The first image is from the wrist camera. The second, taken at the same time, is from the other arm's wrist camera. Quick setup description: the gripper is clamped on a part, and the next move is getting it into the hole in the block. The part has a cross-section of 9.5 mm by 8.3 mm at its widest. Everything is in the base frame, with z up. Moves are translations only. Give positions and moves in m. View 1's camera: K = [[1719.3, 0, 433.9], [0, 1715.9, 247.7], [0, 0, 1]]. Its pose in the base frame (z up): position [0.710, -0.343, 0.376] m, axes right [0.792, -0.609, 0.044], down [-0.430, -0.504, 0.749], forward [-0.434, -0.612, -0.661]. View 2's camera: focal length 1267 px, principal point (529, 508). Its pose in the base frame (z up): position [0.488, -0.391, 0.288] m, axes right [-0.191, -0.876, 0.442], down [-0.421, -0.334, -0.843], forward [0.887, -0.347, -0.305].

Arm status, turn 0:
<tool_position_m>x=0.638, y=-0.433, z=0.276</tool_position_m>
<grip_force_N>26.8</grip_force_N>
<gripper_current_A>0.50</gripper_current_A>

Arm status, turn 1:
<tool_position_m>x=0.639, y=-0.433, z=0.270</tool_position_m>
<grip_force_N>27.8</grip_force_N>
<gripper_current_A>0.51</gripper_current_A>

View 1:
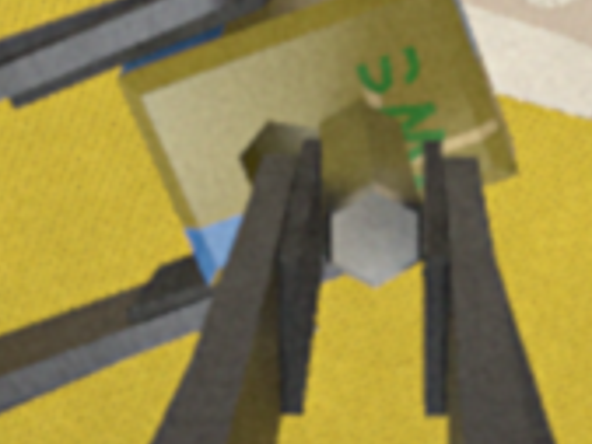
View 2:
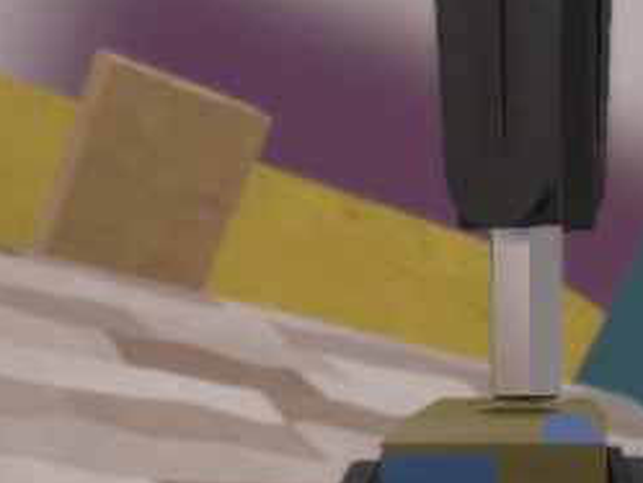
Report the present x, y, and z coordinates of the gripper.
x=0.639, y=-0.433, z=0.270
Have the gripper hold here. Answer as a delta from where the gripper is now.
x=0.000, y=0.000, z=0.000
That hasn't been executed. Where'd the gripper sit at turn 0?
x=0.638, y=-0.433, z=0.276
